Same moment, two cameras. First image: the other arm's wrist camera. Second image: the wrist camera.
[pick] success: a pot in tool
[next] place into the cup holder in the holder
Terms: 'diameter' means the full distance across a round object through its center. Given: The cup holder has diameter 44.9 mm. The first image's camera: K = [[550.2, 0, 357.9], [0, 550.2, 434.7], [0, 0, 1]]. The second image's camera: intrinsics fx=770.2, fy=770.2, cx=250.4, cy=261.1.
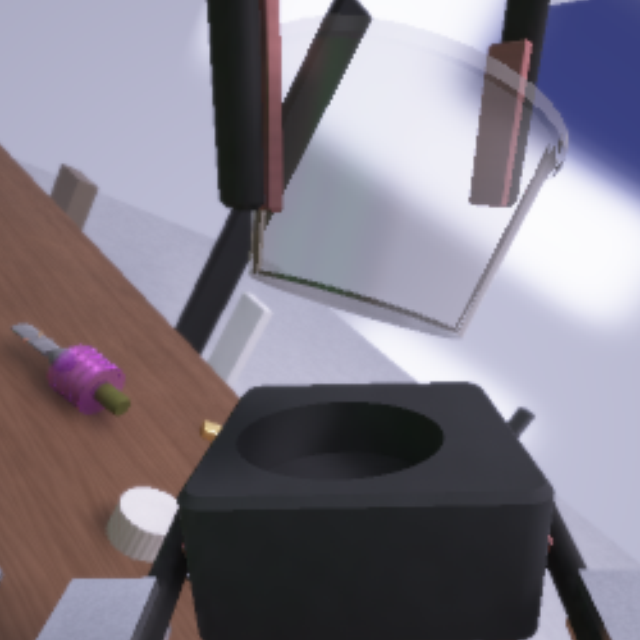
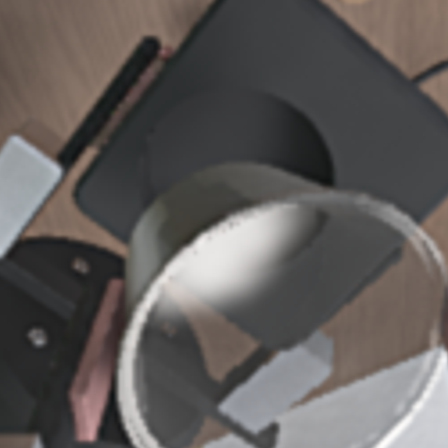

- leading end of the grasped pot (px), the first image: [356, 308]
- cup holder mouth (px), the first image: [340, 434]
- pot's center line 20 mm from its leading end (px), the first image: [386, 203]
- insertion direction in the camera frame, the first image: [0.02, 0.93, 0.37]
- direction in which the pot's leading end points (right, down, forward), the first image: [-0.28, 0.95, 0.15]
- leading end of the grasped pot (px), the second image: [230, 263]
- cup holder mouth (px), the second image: [236, 186]
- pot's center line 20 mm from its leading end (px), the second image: [264, 313]
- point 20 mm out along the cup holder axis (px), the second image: [230, 220]
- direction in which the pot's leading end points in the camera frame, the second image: [-0.32, -0.44, 0.84]
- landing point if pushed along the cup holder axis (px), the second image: [238, 211]
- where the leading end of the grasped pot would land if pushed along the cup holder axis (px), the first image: [359, 441]

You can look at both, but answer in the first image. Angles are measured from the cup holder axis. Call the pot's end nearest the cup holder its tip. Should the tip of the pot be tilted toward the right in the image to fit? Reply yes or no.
yes

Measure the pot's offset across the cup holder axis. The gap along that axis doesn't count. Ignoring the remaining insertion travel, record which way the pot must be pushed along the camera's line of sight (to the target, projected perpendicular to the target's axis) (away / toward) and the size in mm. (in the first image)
Away, 4.5 mm

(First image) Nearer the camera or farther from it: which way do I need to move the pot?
Farther from it.

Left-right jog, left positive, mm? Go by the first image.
4.1 mm

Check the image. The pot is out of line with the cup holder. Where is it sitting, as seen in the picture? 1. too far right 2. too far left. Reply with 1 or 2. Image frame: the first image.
1

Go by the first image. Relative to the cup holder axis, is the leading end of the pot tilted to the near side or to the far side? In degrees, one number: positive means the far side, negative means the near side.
-12.4

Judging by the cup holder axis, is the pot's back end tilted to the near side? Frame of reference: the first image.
no

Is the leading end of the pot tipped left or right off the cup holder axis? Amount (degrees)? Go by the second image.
21.5 deg left

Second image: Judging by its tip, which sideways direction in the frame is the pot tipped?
Left

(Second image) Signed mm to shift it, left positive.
1.4 mm

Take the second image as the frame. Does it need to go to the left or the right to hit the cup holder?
left
